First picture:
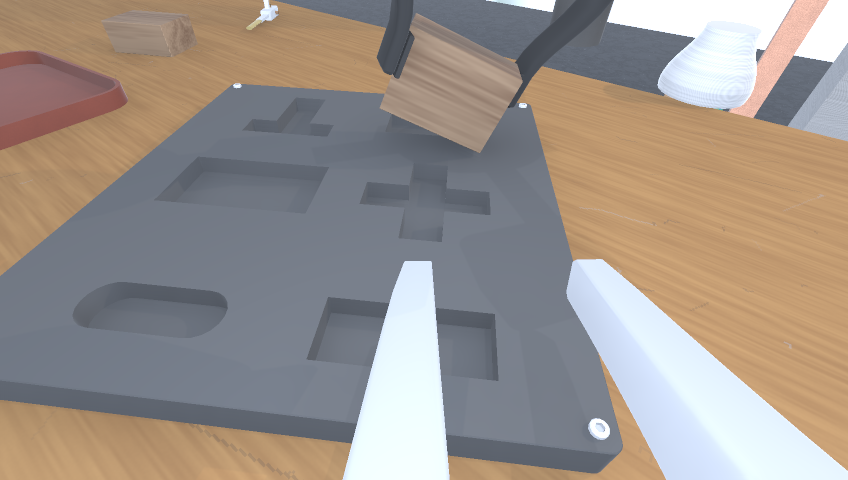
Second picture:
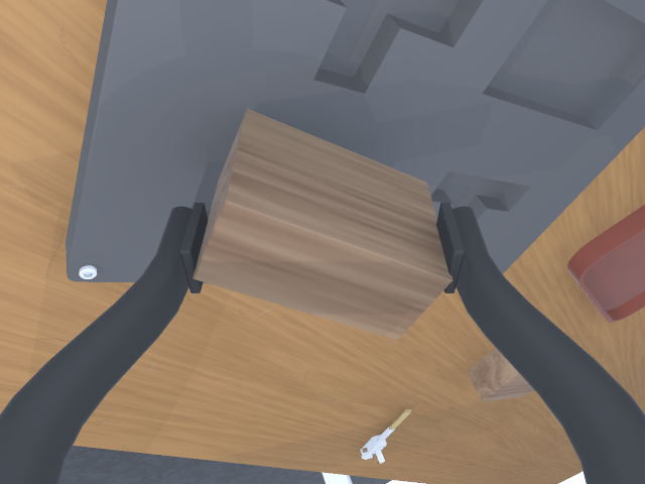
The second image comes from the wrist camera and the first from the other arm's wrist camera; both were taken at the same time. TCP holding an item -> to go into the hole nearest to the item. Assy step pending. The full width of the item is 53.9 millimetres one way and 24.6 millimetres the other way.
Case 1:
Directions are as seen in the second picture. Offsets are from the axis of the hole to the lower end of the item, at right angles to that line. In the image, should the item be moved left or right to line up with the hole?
Left

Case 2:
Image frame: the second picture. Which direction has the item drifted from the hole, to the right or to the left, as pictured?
It has drifted to the right.

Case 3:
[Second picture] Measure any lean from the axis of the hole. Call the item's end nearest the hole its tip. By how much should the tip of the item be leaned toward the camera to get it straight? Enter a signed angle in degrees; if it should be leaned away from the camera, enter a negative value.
14°

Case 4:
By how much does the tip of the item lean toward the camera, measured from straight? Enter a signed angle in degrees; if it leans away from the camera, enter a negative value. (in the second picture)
-14°

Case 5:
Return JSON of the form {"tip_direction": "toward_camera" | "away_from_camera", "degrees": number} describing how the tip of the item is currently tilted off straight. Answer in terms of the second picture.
{"tip_direction": "away_from_camera", "degrees": 14}

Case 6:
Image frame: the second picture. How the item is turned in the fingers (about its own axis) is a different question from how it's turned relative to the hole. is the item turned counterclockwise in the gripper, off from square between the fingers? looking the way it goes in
no

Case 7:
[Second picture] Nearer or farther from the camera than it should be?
nearer

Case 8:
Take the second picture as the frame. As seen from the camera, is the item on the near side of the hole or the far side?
near

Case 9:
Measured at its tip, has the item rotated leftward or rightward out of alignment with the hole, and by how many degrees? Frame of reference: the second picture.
Rightward, 17°

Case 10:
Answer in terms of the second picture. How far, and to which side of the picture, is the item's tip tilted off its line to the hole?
17° to the right

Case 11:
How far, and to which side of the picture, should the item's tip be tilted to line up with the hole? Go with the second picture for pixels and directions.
17° to the left
